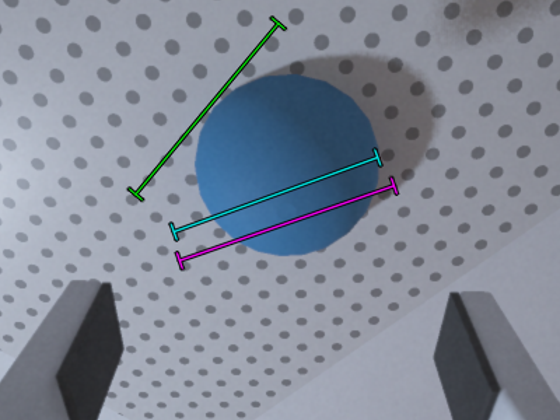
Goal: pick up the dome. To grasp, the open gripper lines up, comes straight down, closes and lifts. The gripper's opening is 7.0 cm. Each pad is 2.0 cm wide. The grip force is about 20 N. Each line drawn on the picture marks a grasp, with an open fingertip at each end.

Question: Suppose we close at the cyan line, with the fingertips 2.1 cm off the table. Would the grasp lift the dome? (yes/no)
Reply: no
